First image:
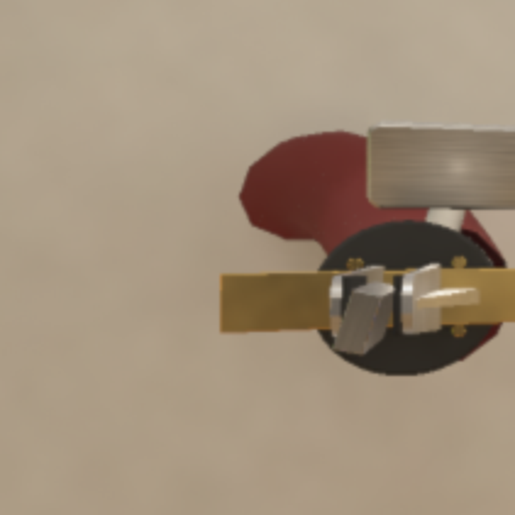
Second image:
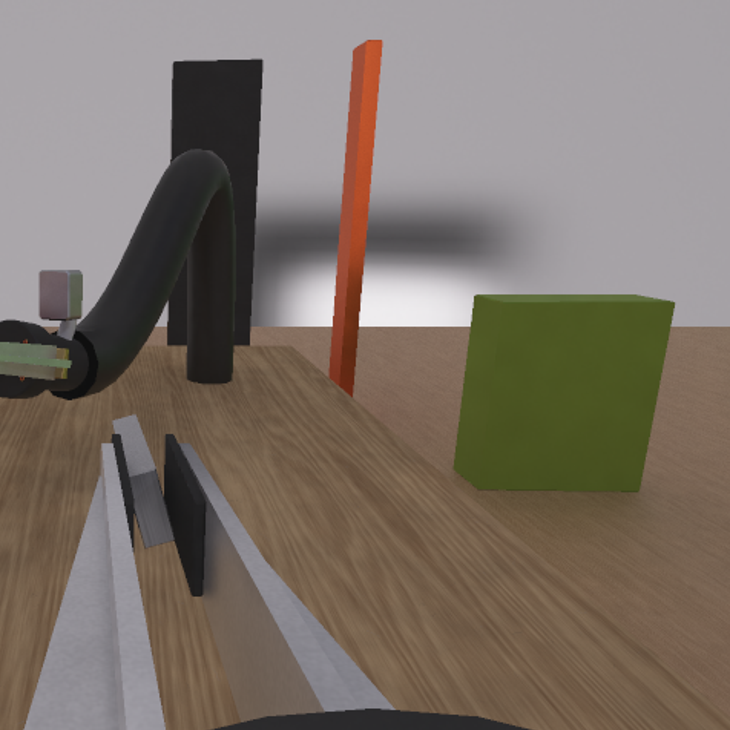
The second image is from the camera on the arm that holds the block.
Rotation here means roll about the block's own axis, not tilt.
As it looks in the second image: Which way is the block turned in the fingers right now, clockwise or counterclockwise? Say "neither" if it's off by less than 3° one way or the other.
counterclockwise
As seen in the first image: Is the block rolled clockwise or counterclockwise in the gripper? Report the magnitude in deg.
clockwise, 16°
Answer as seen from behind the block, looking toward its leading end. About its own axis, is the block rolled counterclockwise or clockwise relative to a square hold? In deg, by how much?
counterclockwise, 16°
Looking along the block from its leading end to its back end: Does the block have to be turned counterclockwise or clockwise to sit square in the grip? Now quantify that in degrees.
counterclockwise, 16°
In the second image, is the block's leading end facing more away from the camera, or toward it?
away
